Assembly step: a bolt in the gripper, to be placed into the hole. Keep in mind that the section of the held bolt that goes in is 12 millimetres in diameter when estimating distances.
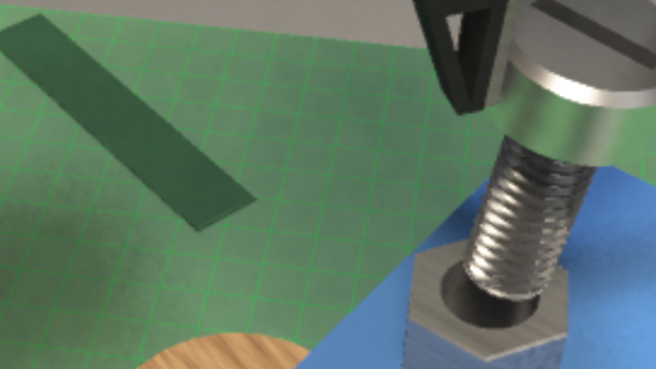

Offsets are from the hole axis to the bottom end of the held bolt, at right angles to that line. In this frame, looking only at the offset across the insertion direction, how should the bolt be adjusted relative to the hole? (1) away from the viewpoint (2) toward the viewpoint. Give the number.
2

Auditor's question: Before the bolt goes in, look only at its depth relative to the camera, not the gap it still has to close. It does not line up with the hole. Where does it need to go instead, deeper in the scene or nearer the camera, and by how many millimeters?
Nearer the camera, 2.7 mm

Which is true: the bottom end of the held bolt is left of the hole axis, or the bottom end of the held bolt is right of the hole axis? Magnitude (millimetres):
right, 1.5 mm

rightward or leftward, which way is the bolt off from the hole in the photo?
rightward
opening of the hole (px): x=489, y=291
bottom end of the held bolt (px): x=505, y=268
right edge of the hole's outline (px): x=539, y=300
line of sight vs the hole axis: 44°
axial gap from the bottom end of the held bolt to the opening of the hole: 2.1 mm
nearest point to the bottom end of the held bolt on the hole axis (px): x=491, y=280
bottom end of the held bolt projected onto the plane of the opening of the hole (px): x=503, y=279
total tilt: 7°
